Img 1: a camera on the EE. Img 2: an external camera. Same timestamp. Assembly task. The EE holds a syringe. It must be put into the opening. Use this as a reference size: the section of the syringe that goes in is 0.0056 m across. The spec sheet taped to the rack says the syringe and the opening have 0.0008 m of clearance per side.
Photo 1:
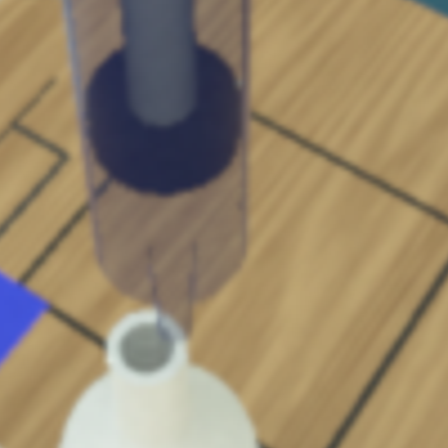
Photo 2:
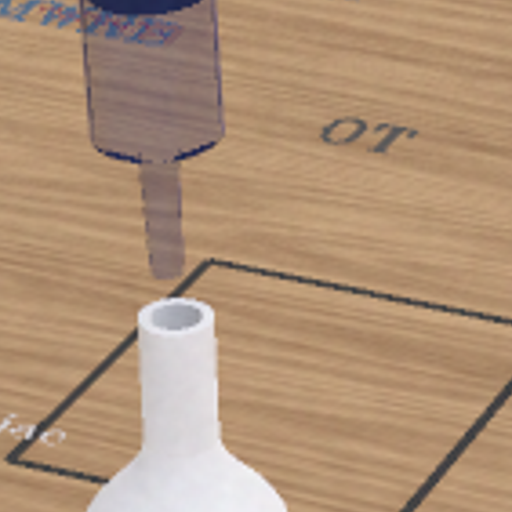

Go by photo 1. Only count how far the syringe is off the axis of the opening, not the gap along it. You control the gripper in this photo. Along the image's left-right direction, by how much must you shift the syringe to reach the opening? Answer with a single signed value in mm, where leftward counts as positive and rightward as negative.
+4 mm
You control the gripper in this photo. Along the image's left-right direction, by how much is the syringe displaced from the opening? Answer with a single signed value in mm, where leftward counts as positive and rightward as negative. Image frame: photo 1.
-4 mm
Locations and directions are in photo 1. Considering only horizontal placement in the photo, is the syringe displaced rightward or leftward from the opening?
It's displaced rightward.
